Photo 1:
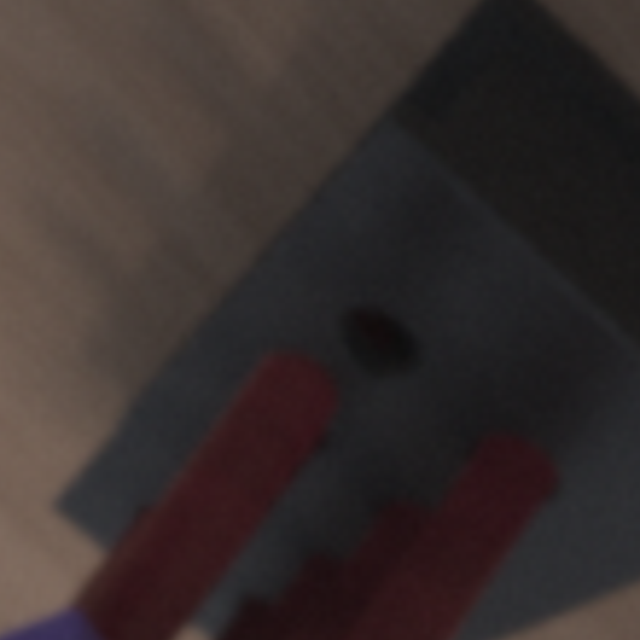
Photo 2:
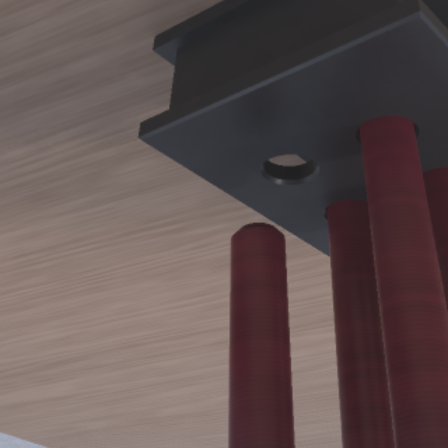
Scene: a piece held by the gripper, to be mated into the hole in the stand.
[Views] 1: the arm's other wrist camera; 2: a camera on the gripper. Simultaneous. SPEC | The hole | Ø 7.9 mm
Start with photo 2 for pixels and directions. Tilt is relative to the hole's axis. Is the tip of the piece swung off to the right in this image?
No.

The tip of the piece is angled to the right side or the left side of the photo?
It is angled to the left side.
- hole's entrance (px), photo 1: [375, 347]
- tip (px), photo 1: [305, 375]
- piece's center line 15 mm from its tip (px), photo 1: [213, 505]
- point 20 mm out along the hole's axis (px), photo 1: [257, 507]
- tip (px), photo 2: [257, 231]
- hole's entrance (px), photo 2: [289, 170]
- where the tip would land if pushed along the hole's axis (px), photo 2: [258, 170]
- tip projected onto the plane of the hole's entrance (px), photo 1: [359, 304]
